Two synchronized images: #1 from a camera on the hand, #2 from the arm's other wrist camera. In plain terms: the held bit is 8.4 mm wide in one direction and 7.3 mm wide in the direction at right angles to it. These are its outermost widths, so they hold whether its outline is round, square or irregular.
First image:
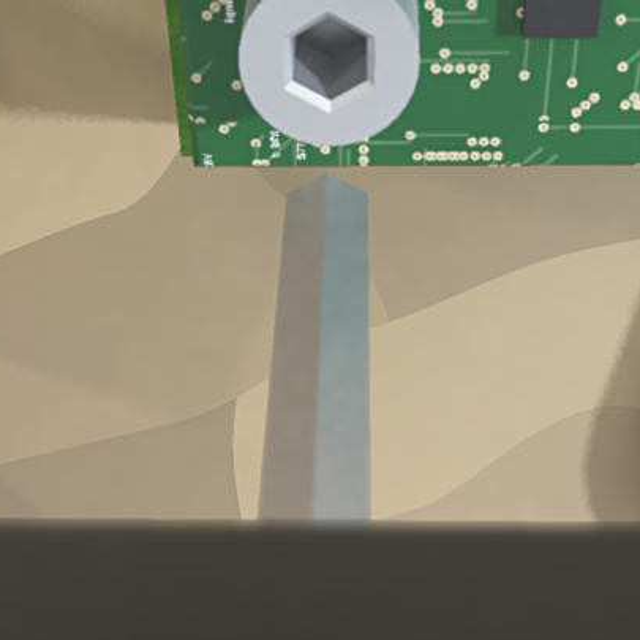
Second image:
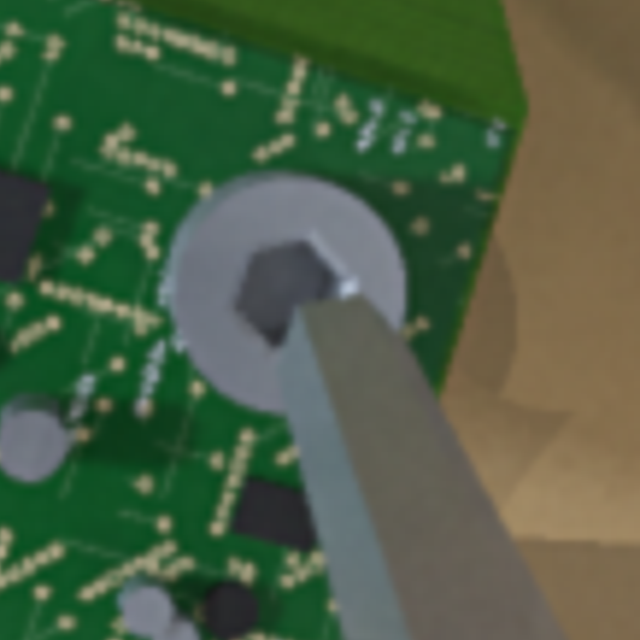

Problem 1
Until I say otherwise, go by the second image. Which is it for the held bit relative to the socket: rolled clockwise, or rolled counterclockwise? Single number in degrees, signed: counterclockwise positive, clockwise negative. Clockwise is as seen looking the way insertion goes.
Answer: -1
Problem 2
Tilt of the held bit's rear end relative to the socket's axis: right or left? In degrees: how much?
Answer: 3° left
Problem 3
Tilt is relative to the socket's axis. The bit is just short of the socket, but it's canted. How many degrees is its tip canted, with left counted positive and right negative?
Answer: -3°
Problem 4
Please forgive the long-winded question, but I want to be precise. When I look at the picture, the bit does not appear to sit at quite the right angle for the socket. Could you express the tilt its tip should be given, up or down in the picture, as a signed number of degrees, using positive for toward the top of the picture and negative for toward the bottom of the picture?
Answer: -6°
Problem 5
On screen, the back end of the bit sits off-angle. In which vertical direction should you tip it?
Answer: Up
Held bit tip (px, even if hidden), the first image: (327, 213)
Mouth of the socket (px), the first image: (328, 63)
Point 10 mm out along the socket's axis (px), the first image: (325, 112)
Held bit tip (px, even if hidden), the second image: (339, 351)
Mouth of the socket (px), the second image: (291, 295)
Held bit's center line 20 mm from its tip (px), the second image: (381, 456)
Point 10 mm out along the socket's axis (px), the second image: (309, 313)
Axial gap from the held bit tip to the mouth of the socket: 28.3 mm
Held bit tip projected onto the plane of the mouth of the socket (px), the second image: (282, 294)
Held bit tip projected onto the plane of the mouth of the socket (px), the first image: (335, 62)
